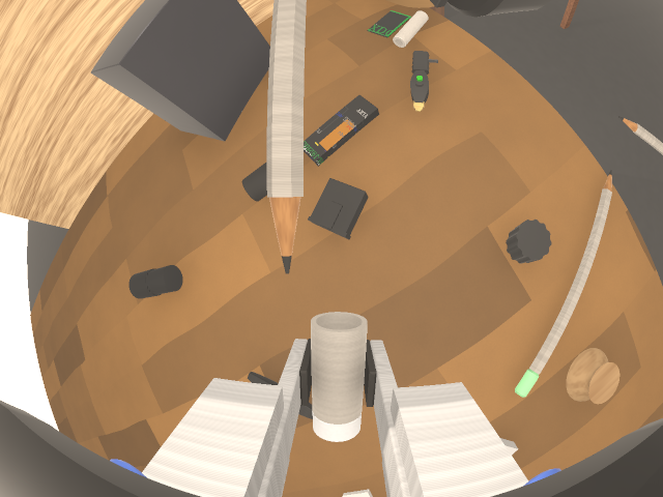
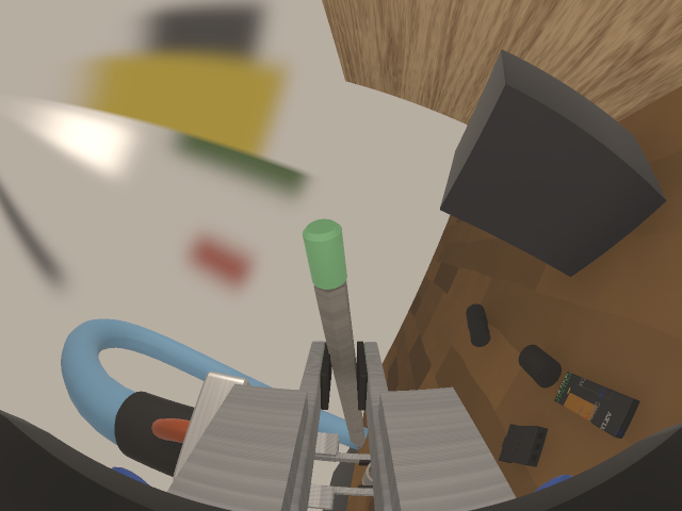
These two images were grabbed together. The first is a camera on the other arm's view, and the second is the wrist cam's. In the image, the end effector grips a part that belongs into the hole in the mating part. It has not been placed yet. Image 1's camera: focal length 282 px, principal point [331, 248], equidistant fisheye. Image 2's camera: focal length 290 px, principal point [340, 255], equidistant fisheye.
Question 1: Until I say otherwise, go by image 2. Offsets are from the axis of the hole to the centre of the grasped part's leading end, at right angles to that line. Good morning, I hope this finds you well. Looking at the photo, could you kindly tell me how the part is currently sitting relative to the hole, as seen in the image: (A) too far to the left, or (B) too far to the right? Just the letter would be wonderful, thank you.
A
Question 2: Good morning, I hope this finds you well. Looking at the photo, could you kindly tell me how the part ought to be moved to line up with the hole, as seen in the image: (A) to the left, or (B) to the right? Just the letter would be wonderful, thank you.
B
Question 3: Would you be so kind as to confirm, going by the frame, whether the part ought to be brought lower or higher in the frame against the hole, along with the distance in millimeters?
Lower, 12.2 mm
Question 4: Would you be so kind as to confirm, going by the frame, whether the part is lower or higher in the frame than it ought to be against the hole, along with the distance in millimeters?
Higher, 12.2 mm
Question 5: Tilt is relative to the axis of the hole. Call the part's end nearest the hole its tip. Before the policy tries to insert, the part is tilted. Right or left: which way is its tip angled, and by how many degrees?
Right, 6 degrees
